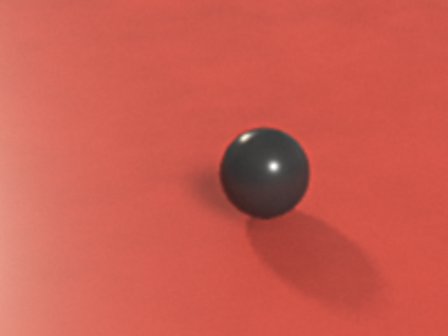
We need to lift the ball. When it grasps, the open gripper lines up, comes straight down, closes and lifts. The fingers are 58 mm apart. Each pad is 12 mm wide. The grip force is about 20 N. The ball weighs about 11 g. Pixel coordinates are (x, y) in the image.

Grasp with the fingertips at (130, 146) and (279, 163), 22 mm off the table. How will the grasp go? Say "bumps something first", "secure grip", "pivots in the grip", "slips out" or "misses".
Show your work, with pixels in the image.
Way in: a finger hits the ball at (281, 137).
Answer: bumps something first
